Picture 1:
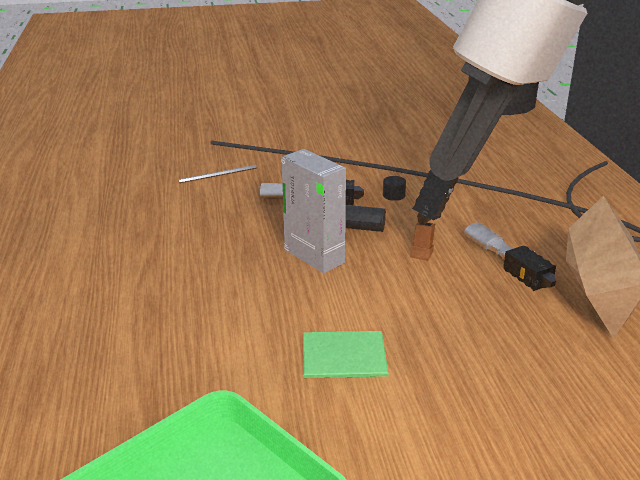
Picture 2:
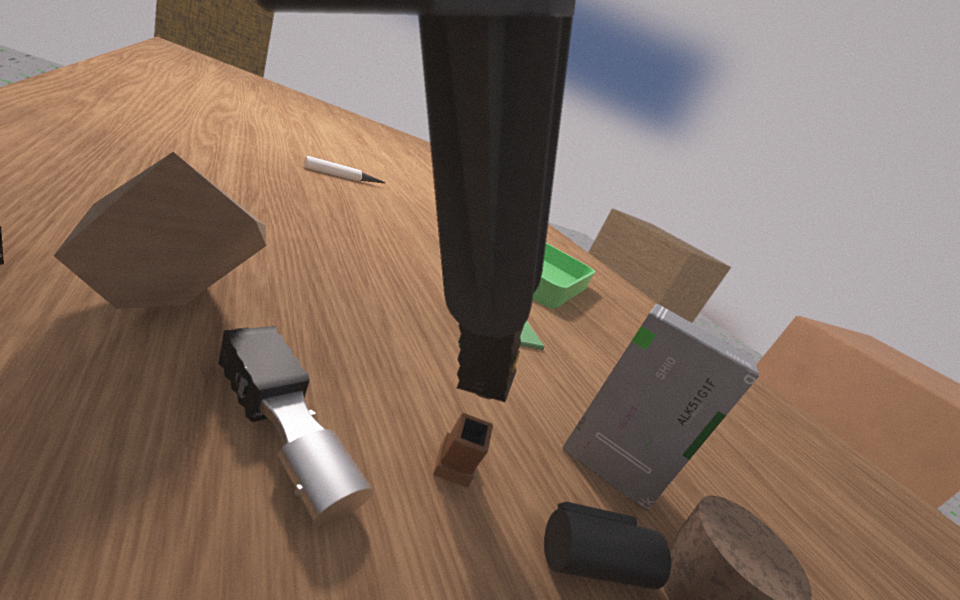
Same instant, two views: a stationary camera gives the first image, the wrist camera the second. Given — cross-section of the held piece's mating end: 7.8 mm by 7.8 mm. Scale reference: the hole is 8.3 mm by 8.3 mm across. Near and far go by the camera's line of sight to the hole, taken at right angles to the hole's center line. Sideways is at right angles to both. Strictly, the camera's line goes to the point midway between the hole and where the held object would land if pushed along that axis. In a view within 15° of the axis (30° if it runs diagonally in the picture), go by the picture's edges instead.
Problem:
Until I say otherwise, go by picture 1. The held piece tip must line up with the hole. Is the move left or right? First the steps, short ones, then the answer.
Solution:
Tip at (421, 223), hole at (425, 223)
Gap along the axis ≈ 3.5 mm
Pushed straight in, it lands at (421, 228)
Its miss has a component of 4.0 px left
Scale that way ≈ 1.47 px/mm
Offset = 4.0 / 1.47 = 2.7 mm
Final answer: Right

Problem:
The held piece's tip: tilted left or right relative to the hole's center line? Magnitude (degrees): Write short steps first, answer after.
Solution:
Tip at (421, 223)
30 mm back along its center line: (440, 183)
If it were straight, that would be at (427, 179)
The difference has a component of 13.1 px right
At about 1.52 px/mm, that's 13.1 / 1.52 = 8.6 mm
Its back end leans asin(8.6 / 30) = 17° that way, so its tip points left
Final answer: Left, 17°

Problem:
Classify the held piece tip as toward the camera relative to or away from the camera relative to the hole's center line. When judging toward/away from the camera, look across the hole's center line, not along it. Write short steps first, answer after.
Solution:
Picture 1: tip at (421, 223), hole at (425, 223)
Picture 2: tip at (485, 394), hole at (474, 431)
Let g be the gap along the axis, d the offset away from picture 1's camera, and s the offset to the right in picture 1
s ≈ -2.7 mm
In picture 1 it looks 0.2 mm out along the axis: 0.97 g + 0.24 d = 0.2
In picture 2 it looks 12.5 mm out along the axis: 0.59 g - 0.71 d - 0.38 s = 12.5
Solving: g = 3.5 mm, d = -13.3 mm
Final answer: Toward

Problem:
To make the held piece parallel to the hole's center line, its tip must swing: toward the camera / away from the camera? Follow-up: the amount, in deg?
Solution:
Toward, 3°

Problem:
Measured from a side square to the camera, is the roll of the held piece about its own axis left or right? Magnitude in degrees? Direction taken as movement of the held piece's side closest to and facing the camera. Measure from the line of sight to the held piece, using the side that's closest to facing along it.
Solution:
Unclear from this view: probably between 32° left and 8° right. A closer look or another angle would help.

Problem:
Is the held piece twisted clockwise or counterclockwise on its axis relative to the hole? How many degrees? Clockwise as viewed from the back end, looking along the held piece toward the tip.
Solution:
Clockwise, 8°

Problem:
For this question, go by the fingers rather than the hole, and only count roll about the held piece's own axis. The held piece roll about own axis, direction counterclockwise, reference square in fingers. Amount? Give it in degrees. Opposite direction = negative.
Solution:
-2
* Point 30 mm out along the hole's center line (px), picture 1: (431, 181)
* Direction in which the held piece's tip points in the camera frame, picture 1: [-0.36, 0.86, 0.35]
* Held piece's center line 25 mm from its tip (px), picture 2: (491, 342)
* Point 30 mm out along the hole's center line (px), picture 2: (509, 377)
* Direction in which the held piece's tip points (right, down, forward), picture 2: [-0.08, 0.78, 0.62]
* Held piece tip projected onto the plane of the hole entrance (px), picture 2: (482, 399)
